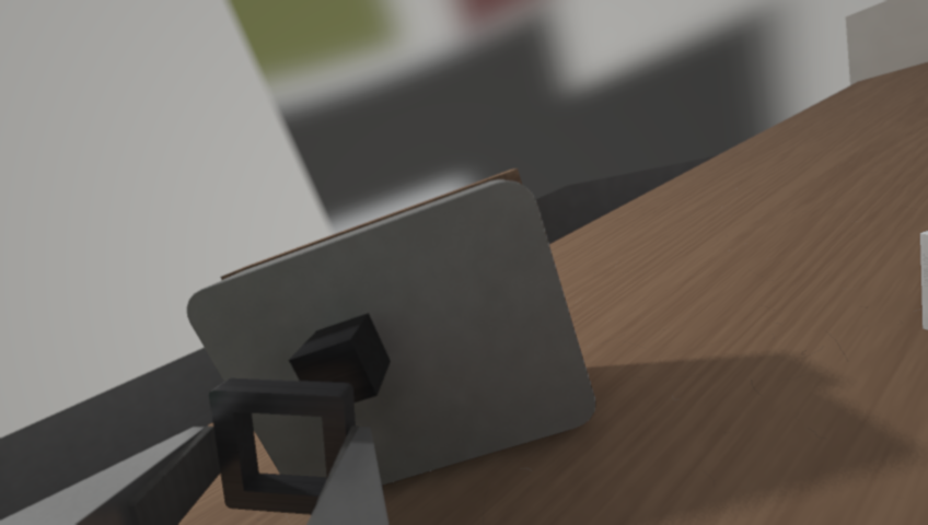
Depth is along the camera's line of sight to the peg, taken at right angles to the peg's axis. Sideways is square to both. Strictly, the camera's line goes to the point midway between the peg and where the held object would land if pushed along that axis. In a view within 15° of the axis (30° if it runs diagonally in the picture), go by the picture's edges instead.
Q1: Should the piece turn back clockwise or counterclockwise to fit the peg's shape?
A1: counterclockwise
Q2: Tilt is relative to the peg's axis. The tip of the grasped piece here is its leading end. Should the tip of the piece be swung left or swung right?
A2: It should be swung left.
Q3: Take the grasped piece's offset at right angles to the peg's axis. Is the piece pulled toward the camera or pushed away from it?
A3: pushed
